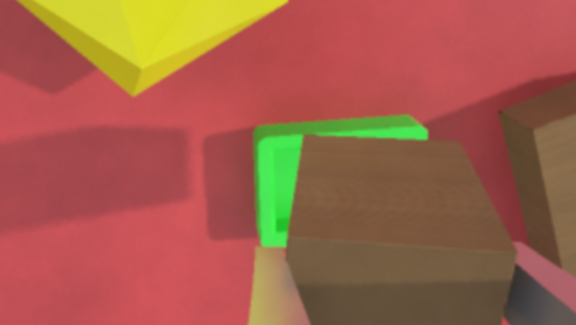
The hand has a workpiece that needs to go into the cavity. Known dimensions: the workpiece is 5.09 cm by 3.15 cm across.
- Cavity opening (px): (341, 190)
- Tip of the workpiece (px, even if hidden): (374, 180)
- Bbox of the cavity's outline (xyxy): [274, 143, 410, 234]
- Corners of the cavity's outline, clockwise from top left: (274, 153), (410, 143), (404, 225), (276, 234)
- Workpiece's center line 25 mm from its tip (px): (378, 209)
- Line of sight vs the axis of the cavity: 25°
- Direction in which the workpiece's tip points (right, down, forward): [0.19, -0.43, 0.88]
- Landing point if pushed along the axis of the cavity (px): (343, 140)
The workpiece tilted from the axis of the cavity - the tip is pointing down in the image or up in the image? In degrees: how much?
2° up
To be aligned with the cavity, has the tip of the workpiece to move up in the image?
No
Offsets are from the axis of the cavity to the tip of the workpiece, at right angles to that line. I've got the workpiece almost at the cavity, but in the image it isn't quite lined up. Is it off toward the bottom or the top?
top
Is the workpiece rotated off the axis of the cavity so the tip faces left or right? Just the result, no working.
Right
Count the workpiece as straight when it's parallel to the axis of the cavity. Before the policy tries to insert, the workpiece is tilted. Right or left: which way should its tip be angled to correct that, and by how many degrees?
Left, 12 degrees
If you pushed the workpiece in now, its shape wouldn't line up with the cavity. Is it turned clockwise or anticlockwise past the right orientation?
It's turned clockwise past it.
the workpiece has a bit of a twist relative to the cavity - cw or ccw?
cw
